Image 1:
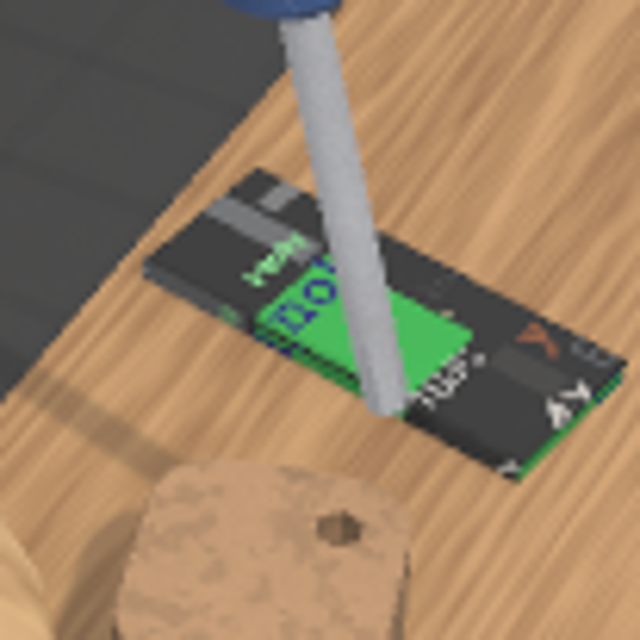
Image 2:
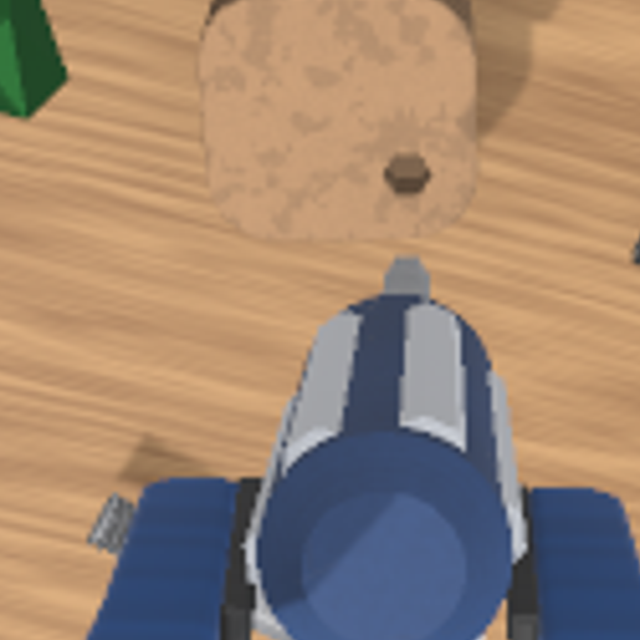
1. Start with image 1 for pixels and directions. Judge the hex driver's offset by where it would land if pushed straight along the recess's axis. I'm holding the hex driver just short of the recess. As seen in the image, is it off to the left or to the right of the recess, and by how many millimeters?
To the right, 4 mm

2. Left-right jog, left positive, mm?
4 mm

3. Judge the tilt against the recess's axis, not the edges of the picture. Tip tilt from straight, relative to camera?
1.6° toward the camera.

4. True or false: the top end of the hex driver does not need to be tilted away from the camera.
True

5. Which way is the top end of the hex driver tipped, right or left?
It's tipped left.
